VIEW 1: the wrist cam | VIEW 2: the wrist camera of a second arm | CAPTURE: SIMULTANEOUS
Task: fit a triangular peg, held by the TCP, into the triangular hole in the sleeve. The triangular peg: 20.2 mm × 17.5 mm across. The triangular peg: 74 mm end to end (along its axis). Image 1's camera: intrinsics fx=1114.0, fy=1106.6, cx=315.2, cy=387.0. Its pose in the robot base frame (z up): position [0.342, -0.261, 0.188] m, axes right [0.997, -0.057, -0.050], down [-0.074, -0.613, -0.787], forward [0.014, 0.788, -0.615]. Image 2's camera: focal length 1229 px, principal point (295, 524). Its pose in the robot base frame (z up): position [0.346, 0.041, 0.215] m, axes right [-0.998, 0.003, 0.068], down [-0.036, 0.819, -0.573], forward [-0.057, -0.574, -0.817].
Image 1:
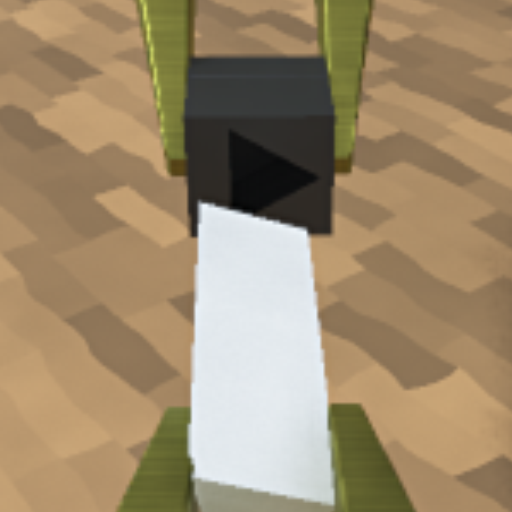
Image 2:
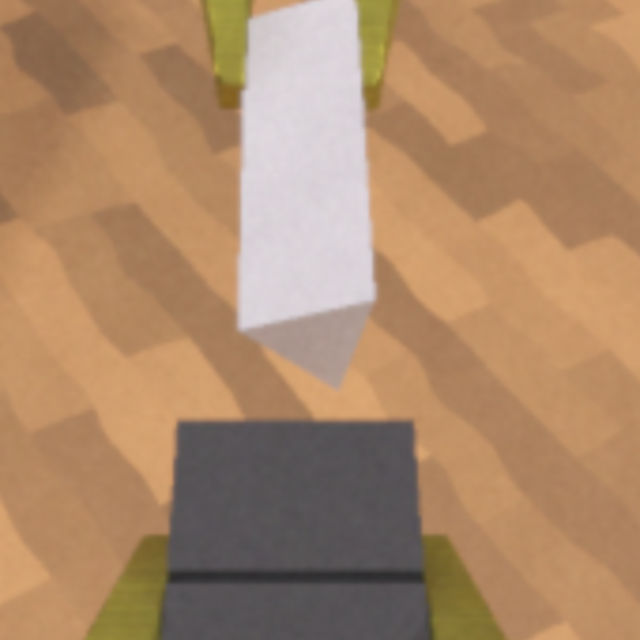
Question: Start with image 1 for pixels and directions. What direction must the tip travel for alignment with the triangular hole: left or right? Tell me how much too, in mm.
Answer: 3.2 mm right

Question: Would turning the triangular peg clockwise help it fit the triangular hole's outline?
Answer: Yes.

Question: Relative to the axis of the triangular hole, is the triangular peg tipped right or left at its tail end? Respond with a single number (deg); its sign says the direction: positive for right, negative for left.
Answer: 1

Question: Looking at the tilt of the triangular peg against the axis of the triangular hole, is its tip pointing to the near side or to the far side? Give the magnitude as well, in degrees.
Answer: 1° to the near side

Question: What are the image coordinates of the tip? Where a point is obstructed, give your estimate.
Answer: (245, 243)

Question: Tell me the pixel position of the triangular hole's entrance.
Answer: (260, 178)

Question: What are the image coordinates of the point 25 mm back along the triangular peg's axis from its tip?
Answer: (247, 317)

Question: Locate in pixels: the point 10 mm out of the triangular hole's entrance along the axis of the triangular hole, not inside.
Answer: (261, 200)

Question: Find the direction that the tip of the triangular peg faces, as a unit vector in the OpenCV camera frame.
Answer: [-0.06, -0.60, 0.80]

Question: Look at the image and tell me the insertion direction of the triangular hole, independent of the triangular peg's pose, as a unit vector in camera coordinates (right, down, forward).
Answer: [-0.05, -0.58, 0.81]

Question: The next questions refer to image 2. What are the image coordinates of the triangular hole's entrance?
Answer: (295, 479)

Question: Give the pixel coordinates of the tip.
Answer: (317, 341)

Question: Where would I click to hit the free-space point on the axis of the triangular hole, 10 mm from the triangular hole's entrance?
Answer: (295, 419)

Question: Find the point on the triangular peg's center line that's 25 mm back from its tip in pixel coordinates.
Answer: (314, 222)

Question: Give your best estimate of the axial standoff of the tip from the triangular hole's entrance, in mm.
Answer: 25.3

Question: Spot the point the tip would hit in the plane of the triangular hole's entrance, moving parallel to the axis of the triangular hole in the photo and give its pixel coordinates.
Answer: (319, 485)

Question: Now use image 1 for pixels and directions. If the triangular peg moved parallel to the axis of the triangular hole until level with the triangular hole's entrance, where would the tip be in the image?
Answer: (244, 184)
